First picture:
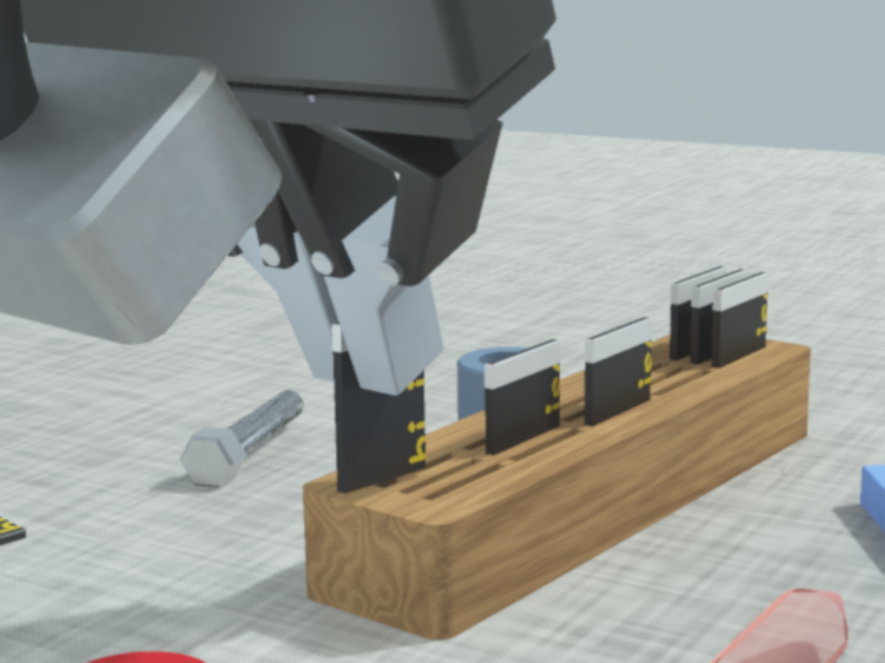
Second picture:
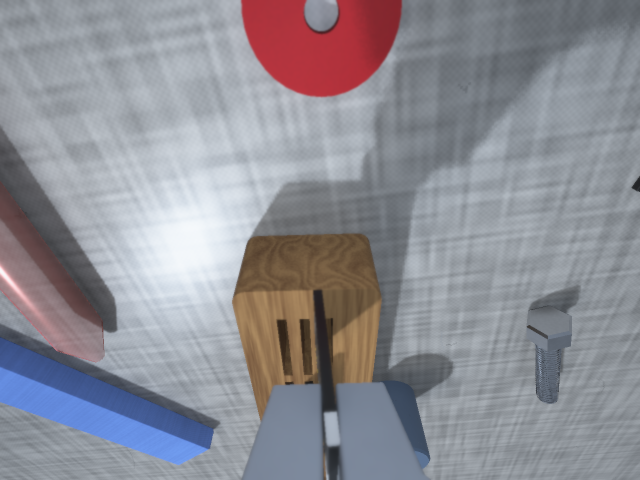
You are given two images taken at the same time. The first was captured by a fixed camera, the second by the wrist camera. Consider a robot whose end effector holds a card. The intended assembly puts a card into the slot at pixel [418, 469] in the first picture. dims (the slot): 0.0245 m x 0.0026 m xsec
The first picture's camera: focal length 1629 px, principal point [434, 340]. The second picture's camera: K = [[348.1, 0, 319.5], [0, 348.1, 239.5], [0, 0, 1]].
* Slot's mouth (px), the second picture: [328, 348]
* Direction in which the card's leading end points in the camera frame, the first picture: [0.02, 0.99, 0.16]
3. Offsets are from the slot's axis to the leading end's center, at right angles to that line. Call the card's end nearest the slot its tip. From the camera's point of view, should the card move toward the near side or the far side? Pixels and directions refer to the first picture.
Toward the far side.
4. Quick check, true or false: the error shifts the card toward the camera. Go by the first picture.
True
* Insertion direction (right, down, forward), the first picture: [0.02, 0.97, 0.26]
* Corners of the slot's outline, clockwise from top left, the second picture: [322, 318], [332, 318], [332, 374], [323, 374]
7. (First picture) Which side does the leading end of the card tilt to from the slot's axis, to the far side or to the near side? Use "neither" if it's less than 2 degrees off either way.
Near side
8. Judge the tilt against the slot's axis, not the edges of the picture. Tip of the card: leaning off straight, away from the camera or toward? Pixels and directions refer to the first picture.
Toward
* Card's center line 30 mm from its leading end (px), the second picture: [331, 458]
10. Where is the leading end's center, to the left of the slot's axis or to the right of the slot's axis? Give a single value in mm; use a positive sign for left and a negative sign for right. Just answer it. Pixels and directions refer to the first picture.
7
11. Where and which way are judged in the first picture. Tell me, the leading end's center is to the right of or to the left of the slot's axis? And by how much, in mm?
Left, 7 mm
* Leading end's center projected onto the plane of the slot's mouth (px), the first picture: [383, 491]
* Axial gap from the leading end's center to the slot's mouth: 2 mm
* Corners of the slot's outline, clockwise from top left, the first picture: [374, 485], [451, 452], [461, 454], [384, 488]
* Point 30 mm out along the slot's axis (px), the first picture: [415, 325]
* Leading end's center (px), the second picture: [318, 321]
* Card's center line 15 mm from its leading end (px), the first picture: [380, 404]
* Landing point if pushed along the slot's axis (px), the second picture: [318, 314]
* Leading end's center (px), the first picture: [382, 480]
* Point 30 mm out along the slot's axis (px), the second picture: [333, 471]
